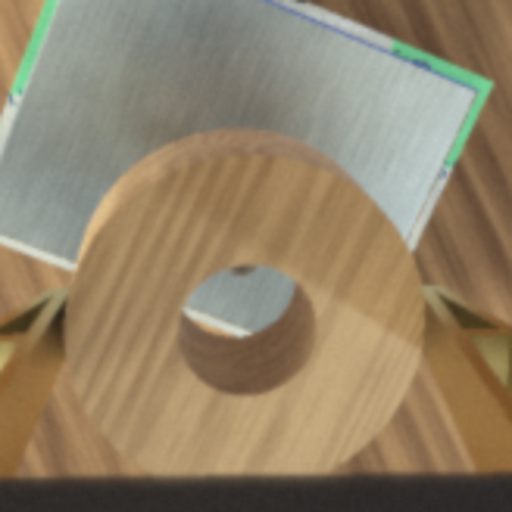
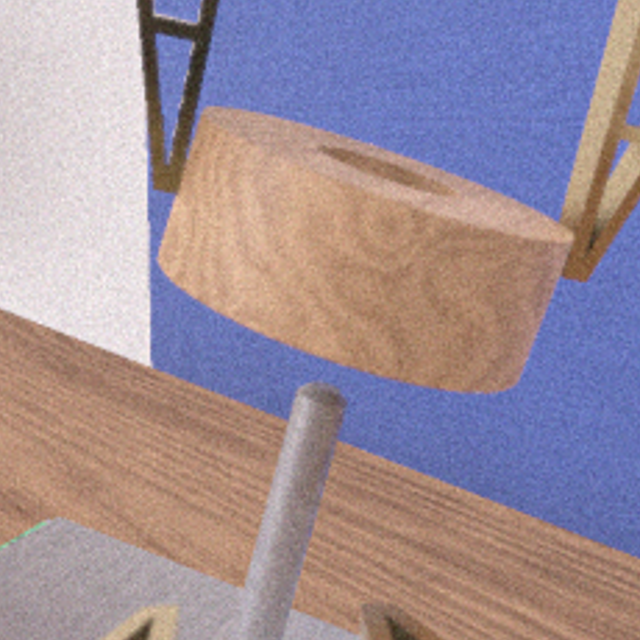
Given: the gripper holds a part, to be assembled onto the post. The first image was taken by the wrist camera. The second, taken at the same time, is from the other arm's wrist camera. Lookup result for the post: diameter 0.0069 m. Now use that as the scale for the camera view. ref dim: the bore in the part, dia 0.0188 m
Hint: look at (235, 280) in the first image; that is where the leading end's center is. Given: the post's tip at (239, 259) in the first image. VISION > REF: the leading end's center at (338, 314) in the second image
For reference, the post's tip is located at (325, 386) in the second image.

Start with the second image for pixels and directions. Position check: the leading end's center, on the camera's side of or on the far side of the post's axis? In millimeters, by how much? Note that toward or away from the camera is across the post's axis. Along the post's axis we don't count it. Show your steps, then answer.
The second image: leading end at (338, 314), post at (325, 386)
The first image: leading end at (235, 280), post at (239, 259)
Let g be the gap along the axis, d the offset away from the second image's camera, and s the offset to the right in the second image
s ≈ -0.8 mm
In the second image it looks 9.4 mm out along the axis: 0.96 g + 0.26 d = 9.4
In the first image it looks 3.1 mm out along the axis: 0.31 g - 0.92 d + 0.22 s = 3.1
Solving: g = 9.9 mm, d = -0.2 mm
Final answer: camera's side, 0.2 mm
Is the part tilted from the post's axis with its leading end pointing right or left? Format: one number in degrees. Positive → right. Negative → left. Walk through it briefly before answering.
Leading end at (338, 314)
10 mm back along its center line: (364, 240)
If it were straight, that would be at (358, 238)
The difference has a component of 5.5 px right
At about 7.94 px/mm, that's 5.5 / 7.94 = 0.7 mm
Its rear end leans asin(0.7 / 10) = 4° that way, so its leading end points left
Final answer: -4
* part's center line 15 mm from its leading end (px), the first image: (245, 318)
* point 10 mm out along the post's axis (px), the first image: (241, 280)
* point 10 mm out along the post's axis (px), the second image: (345, 313)
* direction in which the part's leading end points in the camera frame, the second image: [-0.31, 0.91, 0.27]
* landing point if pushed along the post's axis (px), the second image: (319, 385)
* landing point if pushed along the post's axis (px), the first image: (234, 260)
